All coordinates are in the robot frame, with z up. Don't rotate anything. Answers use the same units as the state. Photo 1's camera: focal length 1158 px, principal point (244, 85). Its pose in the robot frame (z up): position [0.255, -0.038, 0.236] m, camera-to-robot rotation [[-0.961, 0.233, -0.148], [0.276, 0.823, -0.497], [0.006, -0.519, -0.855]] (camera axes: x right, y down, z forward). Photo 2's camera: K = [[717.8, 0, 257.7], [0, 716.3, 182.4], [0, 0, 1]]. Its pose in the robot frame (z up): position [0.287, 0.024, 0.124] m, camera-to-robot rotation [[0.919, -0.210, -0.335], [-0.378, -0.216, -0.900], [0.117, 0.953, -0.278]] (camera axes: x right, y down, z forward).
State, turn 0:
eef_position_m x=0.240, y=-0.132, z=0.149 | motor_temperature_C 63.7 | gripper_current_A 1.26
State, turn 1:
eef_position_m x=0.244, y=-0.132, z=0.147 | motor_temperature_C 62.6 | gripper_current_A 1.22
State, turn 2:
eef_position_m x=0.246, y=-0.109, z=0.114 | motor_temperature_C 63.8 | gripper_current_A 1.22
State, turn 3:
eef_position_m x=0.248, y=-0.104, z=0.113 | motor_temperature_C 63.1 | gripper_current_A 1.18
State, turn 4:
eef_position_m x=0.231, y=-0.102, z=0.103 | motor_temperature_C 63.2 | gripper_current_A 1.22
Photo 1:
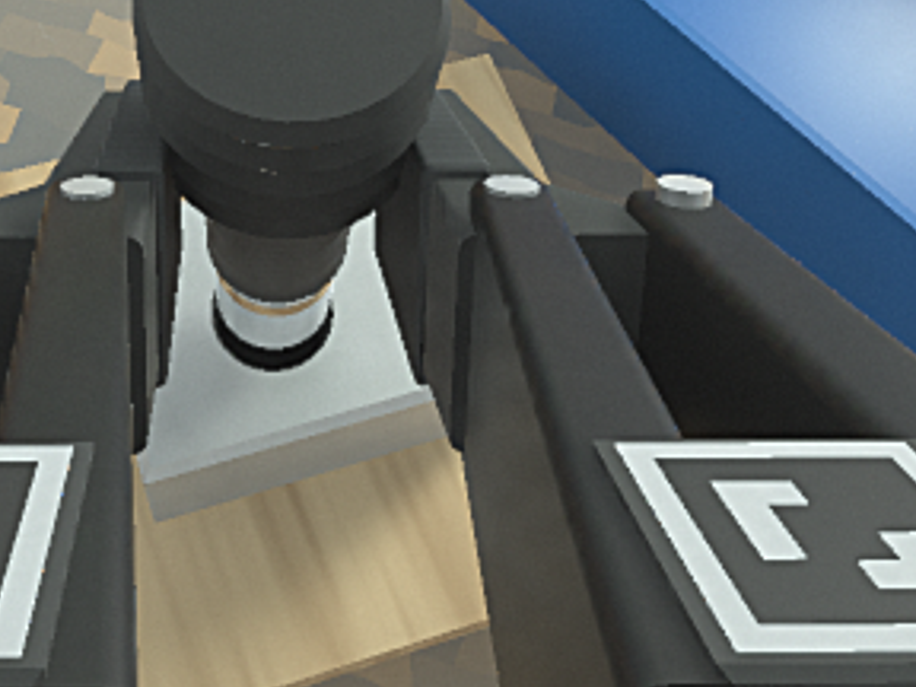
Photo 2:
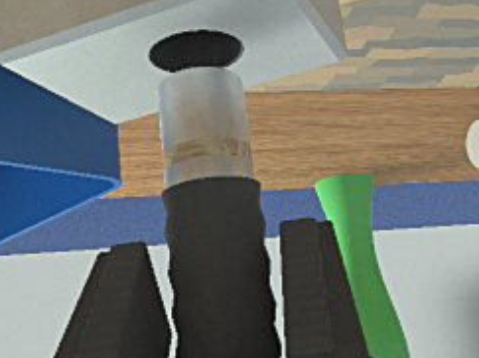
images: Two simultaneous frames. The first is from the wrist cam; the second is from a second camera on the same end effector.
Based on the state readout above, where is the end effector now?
x=0.231, y=-0.102, z=0.103
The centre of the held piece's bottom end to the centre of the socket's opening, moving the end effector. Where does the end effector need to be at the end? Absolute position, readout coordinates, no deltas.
x=0.231, y=-0.102, z=0.096
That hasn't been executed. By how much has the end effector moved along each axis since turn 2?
x=-0.015, y=0.007, z=-0.011
